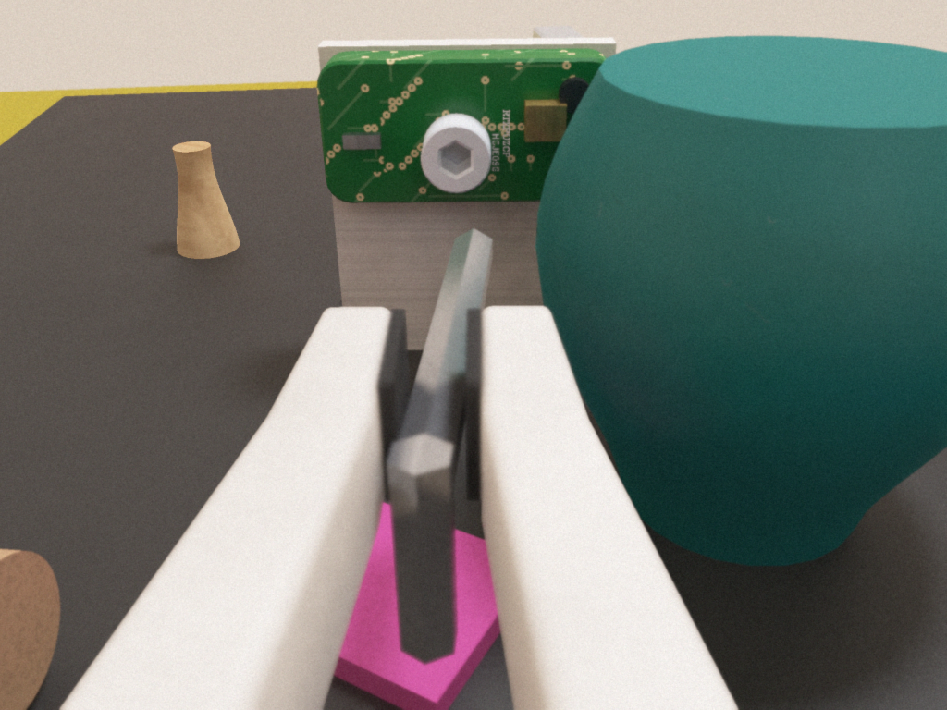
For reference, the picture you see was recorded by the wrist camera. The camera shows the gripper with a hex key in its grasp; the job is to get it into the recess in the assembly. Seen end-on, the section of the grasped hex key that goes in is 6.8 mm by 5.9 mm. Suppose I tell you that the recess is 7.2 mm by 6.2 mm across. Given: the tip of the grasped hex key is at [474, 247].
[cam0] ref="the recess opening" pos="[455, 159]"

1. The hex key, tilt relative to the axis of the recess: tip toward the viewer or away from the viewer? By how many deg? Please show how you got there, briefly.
If it were straight, the hex key would be seen about 23° from end-on
It's seen about 22° from end-on
Its back end leans 23 - 22 = 1° toward the viewer, so its tip points away from the viewer
Answer: away, 1 degree
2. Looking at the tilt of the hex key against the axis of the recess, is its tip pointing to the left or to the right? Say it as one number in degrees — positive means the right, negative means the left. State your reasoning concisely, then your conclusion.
Tip at [474, 247]
50 mm back along its center line: [436, 417]
If it were straight, that would be at [471, 424]
The difference has a component of 35.4 px to the left
At about 9.07 px/mm, that's 35.4 / 9.07 = 3.9 mm
Its back end leans asin(3.9 / 50) = 4° that way, so its tip points to the right
Answer: 4
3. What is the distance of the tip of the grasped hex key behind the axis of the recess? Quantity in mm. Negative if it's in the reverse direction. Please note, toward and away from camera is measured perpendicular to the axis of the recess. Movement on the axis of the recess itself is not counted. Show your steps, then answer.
Tip at [474, 247], recess at [455, 159]
Gap along the axis ≈ 49.8 mm
Pushed straight in, it lands at [475, 155]
Its miss has a component of 5.6 px toward the viewer
Scale that way ≈ 4.64 px/mm
Offset = 5.6 / 4.64 = 1.2 mm
Answer: -1.2
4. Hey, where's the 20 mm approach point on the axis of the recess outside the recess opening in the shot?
[453, 191]
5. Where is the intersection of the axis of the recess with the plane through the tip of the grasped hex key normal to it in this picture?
[448, 253]
